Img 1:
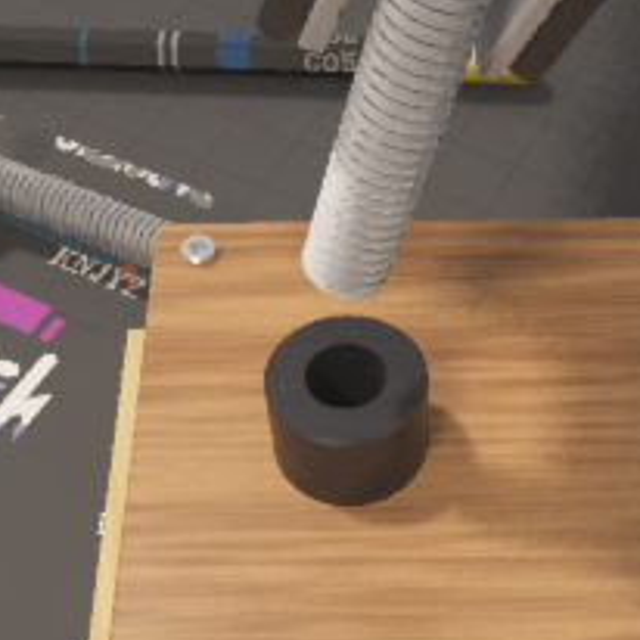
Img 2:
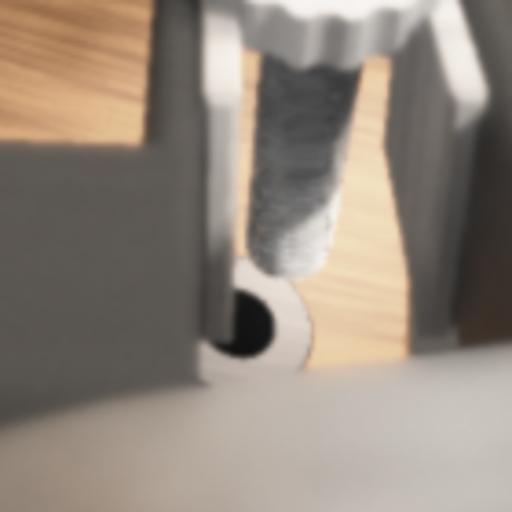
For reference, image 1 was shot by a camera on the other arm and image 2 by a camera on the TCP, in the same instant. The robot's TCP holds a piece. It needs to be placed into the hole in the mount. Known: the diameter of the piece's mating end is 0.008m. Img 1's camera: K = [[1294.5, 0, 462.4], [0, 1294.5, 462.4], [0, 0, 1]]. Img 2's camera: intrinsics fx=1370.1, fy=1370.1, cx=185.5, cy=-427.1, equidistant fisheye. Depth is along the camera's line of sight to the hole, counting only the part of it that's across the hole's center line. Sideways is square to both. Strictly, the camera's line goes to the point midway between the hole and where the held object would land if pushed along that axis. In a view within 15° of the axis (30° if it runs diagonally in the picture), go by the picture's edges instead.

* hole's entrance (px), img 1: (345, 375)
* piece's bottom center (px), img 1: (344, 268)
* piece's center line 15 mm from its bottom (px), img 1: (386, 142)
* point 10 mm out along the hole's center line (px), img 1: (340, 310)
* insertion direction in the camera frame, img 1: [-0.03, 0.55, 0.84]
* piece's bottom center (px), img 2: (287, 245)
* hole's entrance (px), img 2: (237, 323)
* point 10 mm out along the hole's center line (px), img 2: (270, 282)
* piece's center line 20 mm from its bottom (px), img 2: (302, 131)
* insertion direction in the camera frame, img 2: [-0.28, 0.79, 0.54]
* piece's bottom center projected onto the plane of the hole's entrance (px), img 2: (231, 316)
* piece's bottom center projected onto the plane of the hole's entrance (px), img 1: (352, 380)
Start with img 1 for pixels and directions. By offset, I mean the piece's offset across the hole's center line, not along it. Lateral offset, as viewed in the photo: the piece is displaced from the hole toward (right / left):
Right
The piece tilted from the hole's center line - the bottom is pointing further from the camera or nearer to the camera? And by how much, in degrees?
1 degree nearer
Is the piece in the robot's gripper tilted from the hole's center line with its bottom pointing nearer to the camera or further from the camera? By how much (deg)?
1 degree nearer
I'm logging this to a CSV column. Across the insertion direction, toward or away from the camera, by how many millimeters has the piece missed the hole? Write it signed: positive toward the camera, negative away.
0.6
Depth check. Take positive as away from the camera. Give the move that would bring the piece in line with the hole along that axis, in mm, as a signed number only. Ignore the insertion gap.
+0.6
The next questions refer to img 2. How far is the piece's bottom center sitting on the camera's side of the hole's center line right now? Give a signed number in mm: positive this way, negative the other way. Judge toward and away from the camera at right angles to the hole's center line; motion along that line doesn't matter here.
-0.2
